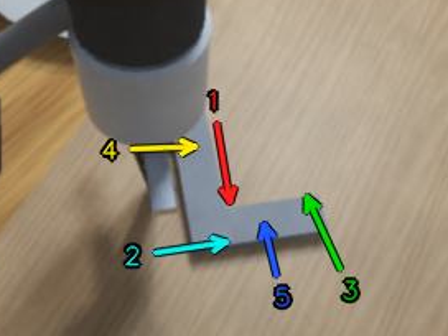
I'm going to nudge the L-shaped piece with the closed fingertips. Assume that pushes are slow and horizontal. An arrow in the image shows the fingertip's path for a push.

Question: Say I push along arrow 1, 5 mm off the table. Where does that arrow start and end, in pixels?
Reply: From [217, 123] to [230, 201]

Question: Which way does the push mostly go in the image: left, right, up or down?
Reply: down

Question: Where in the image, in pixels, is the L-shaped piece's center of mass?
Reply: [227, 195]

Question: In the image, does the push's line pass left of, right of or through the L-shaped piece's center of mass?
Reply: Through it

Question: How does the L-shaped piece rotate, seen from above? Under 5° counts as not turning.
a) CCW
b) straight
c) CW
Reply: b
